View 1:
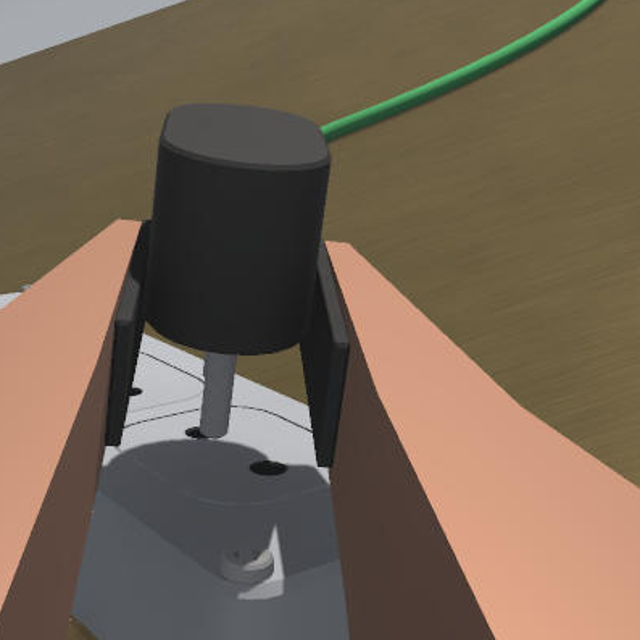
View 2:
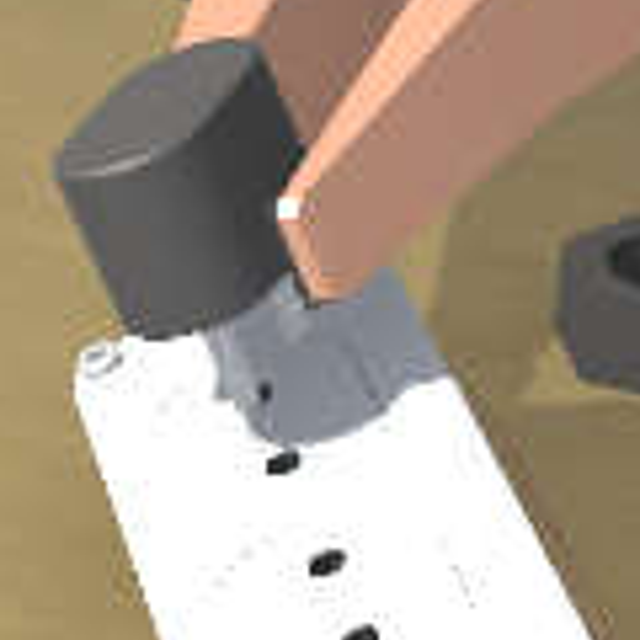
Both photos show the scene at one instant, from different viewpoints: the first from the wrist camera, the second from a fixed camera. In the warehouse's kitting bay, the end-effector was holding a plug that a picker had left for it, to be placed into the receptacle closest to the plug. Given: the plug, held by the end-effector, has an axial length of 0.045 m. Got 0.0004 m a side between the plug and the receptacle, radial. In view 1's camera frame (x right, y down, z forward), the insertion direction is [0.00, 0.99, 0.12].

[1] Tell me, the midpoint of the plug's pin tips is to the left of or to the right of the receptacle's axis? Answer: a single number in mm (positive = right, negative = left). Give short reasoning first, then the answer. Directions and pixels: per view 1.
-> Tip at (214, 404), receptacle at (233, 449)
Gap along the axis ≈ 8.6 mm
Pushed straight in, it lands at (214, 456)
Its miss has a component of 19.7 px left
Scale that way ≈ 6.15 px/mm
Offset = 19.7 / 6.15 = 3.2 mm
Answer: -3.2

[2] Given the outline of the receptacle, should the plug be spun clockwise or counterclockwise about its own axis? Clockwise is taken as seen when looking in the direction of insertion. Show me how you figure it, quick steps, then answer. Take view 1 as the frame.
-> Across its tip, its midline runs from (201, 402) to (227, 405)
Matched to the receptacle, that would run from (203, 406) to (225, 402)
So it's rolled about 34° clockwise
Answer: Counterclockwise

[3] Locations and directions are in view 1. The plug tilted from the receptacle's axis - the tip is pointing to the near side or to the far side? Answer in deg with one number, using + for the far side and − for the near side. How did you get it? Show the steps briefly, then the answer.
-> If it were straight, the plug would be seen about 71° from end-on
It's seen about 63° from end-on
Its rear end leans 71 - 63 = 8° to the near side, so its tip points to the far side
Answer: 8

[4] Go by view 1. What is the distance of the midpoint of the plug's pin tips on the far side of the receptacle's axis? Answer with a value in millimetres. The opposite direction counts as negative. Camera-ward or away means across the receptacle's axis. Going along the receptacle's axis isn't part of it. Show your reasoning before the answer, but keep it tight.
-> View 1: tip at (214, 404), receptacle at (233, 449)
View 2: tip at (274, 370), receptacle at (268, 429)
Let g be the gap along the axis, d the offset away from view 1's camera, and s the offset to the right in view 1
s ≈ -3.2 mm
In view 1 it looks 7.0 mm out along the axis: 0.93 g + 0.36 d = 7.0
In view 2 it looks 7.4 mm out along the axis: 0.83 g - 0.46 d + 0.32 s = 7.4
Solving: g = 8.6 mm, d = -2.8 mm
Answer: -2.8

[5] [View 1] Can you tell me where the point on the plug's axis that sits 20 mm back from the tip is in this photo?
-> (227, 287)

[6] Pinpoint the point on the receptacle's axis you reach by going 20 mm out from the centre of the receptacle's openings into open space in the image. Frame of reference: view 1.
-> (234, 329)

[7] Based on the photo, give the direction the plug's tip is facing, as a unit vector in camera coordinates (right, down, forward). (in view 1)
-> [-0.11, 0.96, 0.25]

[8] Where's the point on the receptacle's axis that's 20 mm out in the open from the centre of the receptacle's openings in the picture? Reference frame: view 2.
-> (221, 323)

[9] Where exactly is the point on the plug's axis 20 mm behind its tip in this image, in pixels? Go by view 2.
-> (222, 253)

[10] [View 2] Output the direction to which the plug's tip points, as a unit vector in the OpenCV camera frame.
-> [0.35, 0.87, 0.35]

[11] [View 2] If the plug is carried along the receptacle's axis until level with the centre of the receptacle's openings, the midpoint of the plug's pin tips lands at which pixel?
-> (294, 415)
